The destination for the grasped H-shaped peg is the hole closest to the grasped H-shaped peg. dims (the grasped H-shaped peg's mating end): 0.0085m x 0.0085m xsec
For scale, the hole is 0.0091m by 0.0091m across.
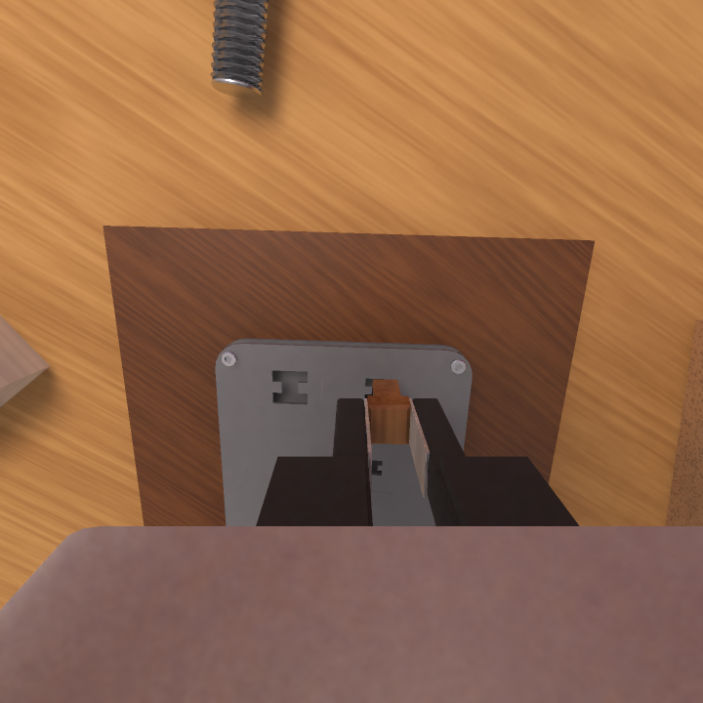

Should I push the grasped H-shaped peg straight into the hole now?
Not yet. Shift the grasped H-shaped peg 2.5 mm left and 2.1 mm away from the camera. Then slide it straight in.
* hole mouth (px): [377, 390]
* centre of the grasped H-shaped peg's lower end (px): [384, 391]
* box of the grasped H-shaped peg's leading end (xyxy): [372, 379, 397, 402]
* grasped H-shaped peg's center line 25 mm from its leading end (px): [388, 422]
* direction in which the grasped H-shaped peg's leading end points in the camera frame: [0.04, -0.26, 0.96]
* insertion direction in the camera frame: [0.02, -0.28, 0.96]
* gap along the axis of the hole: 6.3 mm
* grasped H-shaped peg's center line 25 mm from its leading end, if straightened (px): [390, 424]
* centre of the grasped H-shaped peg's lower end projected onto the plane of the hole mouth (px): [383, 384]
